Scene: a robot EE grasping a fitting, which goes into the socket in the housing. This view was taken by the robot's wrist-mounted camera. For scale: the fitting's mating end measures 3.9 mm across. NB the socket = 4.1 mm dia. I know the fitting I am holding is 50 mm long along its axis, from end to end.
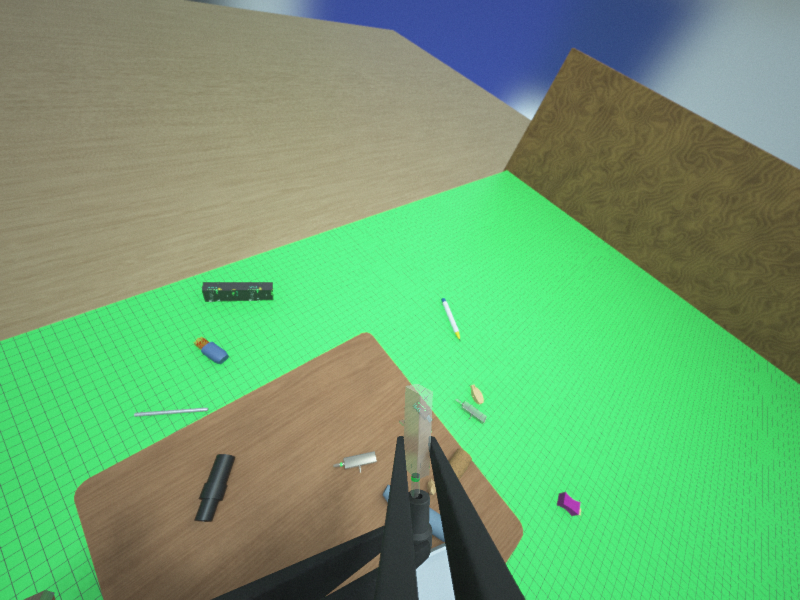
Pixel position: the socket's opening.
[418, 496]

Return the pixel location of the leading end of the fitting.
[414, 496]

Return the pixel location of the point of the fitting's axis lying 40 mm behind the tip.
[418, 410]

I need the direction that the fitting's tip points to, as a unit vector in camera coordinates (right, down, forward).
[-0.04, 1.00, 0.07]

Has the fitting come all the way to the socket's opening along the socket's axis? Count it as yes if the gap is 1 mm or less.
yes

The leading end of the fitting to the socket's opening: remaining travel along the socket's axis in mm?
0.6 mm

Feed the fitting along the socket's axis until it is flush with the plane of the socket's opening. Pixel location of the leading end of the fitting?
[414, 497]

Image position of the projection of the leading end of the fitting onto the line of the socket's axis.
[418, 494]

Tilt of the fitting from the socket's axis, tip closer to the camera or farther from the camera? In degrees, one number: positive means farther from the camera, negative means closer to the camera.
3

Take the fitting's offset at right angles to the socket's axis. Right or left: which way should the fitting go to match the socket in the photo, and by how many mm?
Right, 1.5 mm
